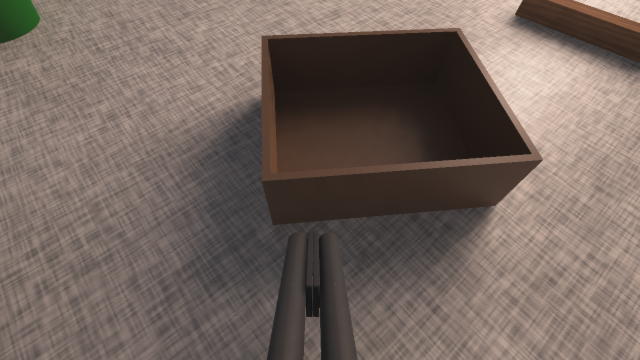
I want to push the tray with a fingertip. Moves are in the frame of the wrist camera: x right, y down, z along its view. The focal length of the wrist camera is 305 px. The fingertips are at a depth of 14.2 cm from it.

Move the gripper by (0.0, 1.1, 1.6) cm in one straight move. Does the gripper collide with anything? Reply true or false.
false

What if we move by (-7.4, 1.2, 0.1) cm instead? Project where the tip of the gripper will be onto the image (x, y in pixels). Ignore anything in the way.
(154, 268)

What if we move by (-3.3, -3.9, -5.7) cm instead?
(190, 143)
